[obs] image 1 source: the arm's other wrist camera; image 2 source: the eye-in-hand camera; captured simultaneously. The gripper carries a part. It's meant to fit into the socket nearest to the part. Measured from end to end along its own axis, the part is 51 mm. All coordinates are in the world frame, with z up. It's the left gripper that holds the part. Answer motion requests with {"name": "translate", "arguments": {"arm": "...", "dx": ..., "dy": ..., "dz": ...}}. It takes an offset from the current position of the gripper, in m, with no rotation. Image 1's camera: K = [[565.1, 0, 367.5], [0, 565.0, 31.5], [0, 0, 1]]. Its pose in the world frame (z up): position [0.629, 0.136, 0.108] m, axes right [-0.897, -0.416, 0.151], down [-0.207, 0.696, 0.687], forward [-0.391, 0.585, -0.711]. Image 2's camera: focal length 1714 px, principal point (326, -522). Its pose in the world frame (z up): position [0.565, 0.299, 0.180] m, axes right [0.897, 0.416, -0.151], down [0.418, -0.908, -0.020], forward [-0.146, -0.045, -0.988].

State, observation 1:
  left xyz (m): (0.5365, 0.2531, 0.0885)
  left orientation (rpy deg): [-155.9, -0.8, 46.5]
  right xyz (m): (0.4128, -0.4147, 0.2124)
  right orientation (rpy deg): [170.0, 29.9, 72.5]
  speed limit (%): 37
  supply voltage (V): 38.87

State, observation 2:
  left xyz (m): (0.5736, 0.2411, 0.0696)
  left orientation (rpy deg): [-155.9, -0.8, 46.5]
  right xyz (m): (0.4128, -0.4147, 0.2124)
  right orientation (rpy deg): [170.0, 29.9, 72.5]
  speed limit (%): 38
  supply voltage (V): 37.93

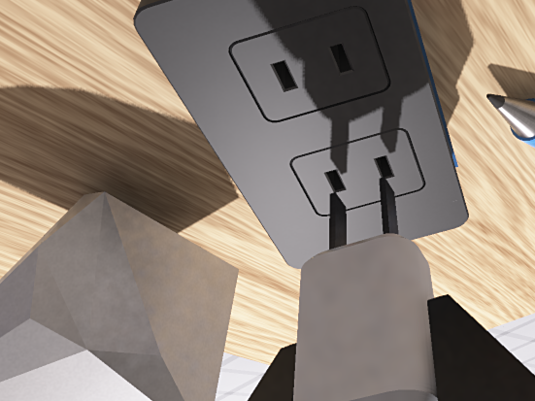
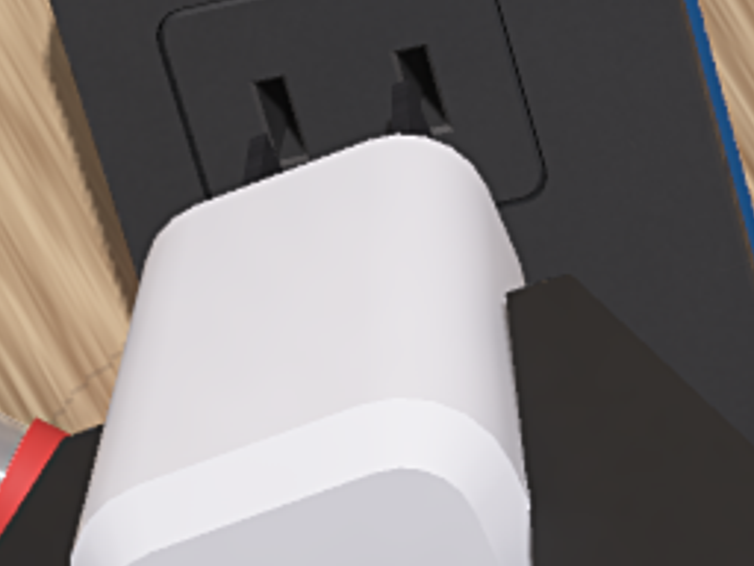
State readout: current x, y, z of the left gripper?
(0.5736, 0.2411, 0.0696)

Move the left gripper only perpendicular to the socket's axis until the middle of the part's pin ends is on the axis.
{"name": "translate", "arguments": {"arm": "left", "dx": 0.0001, "dy": 0.0000, "dz": 0.0000}}
